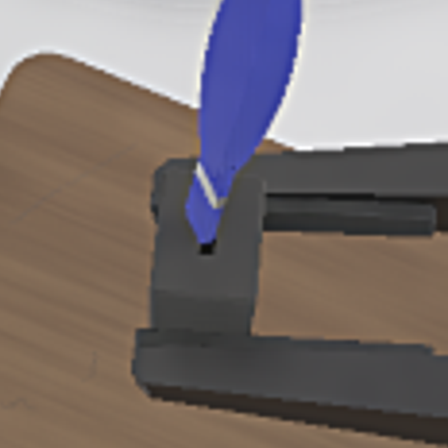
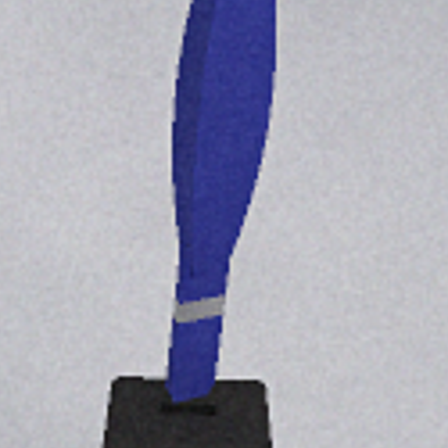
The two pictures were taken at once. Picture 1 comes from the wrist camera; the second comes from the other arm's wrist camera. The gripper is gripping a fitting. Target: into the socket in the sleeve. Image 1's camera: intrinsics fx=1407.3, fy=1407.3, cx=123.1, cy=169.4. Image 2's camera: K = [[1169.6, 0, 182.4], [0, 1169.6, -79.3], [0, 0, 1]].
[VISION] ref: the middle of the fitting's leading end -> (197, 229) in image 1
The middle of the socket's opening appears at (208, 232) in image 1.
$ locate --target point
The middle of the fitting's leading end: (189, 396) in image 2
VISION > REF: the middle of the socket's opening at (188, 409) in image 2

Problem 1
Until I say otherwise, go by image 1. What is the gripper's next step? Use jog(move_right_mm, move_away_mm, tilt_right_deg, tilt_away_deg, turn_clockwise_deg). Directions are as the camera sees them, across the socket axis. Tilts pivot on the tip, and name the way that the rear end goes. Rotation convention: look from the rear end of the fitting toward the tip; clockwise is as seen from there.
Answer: jog(1.2, 0.0, -6, -5, 28)
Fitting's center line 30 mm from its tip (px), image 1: (248, 60)
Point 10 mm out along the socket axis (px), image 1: (213, 190)
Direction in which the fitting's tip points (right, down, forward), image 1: [-0.10, 0.51, 0.85]
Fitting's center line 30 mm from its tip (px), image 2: (224, 88)
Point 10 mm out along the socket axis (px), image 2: (190, 304)
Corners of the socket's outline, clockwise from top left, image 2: (160, 403), (216, 405), (216, 415), (160, 413)
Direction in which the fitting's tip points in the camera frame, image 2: [-0.10, 0.96, 0.26]
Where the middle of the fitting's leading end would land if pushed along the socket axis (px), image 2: (188, 401)
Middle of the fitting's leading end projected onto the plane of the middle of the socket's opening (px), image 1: (197, 231)

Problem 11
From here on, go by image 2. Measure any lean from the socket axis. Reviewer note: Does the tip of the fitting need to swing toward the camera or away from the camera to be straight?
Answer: The tip needs to swing 6° toward the camera.
